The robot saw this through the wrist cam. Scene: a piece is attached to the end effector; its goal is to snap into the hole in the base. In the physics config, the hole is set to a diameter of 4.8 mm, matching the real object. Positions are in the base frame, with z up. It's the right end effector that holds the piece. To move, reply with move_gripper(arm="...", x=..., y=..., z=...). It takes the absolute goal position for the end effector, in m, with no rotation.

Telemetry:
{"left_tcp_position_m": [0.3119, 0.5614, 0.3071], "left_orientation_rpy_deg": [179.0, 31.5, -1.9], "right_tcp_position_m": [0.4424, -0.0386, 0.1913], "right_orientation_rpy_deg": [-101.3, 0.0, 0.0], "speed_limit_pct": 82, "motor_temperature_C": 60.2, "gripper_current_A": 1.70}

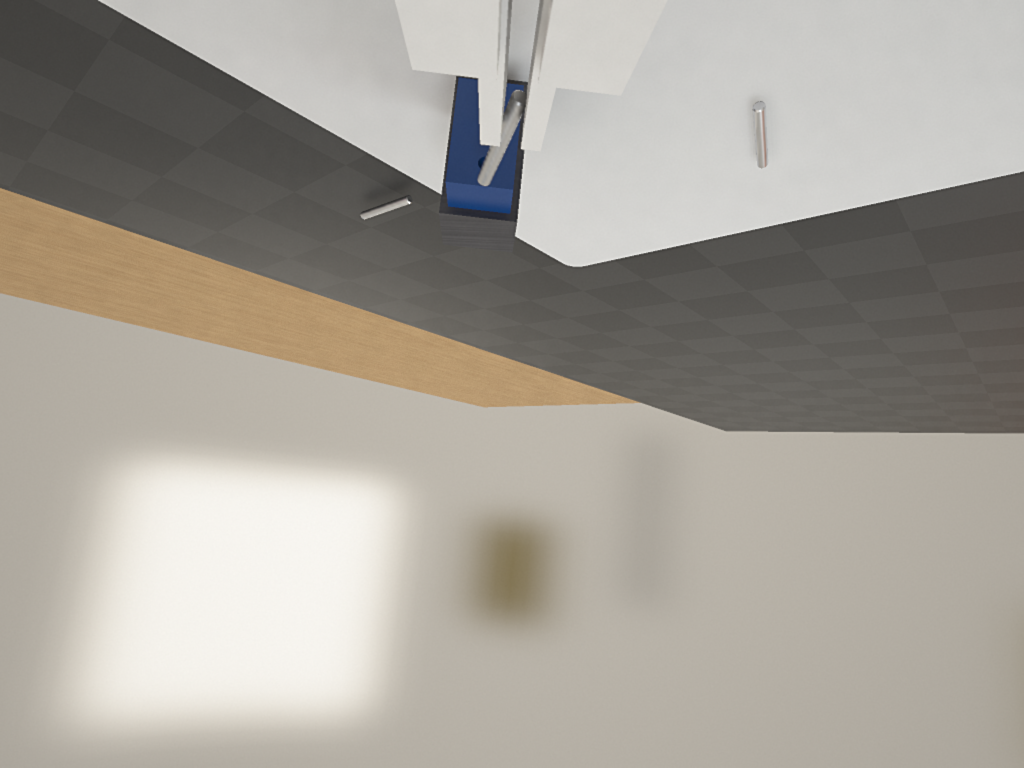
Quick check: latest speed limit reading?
82%

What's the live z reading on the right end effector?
0.1913
